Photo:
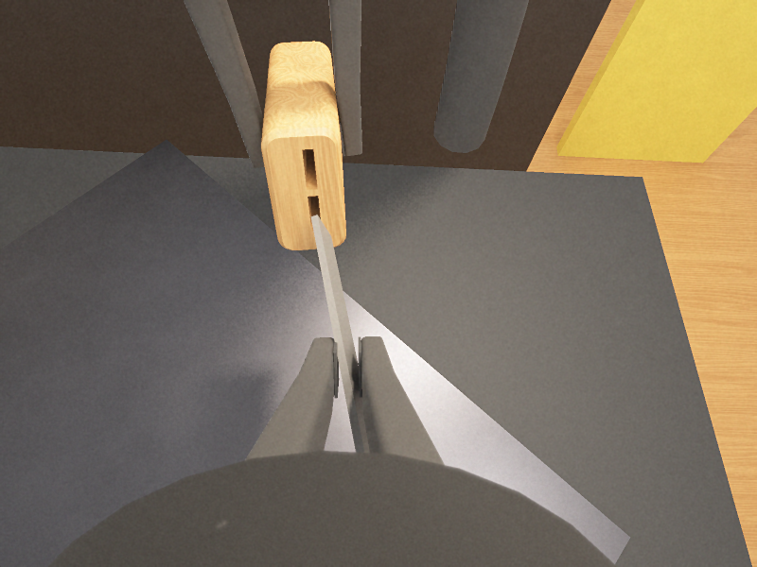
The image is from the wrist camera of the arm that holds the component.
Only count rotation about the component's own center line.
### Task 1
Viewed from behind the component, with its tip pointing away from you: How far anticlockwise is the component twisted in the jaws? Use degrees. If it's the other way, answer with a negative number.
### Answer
16
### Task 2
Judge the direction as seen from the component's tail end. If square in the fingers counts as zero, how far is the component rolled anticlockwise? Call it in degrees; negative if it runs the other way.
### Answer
16
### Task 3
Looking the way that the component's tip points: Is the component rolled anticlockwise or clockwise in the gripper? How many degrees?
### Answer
anticlockwise, 16°
